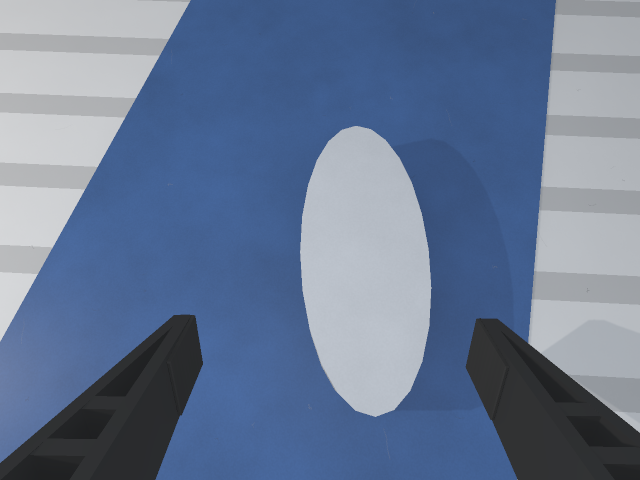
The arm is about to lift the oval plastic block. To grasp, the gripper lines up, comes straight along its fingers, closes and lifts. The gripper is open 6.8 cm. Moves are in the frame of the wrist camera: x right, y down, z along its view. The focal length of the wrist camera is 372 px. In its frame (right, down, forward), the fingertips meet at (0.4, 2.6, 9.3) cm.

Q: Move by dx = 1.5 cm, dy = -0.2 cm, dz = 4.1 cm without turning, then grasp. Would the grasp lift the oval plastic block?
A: No.

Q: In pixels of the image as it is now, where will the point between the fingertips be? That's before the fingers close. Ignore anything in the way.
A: (371, 306)
